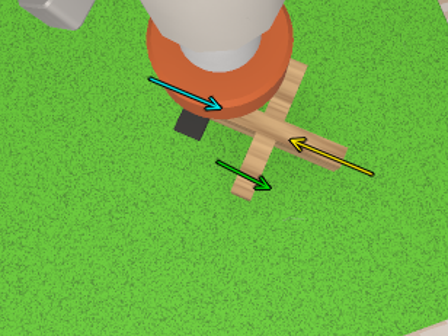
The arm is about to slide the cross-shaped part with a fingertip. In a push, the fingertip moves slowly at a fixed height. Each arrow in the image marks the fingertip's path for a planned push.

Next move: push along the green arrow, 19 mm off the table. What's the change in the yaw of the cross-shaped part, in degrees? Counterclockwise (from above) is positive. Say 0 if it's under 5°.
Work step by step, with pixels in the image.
The push goes from [217, 161] to [268, 188].
In the image, it goes mostly right.
The center of mass is at [269, 130].
The push's line passes below the center of mass.
Pushing right, below the center of mass, turns it counterclockwise.
Answer: 30
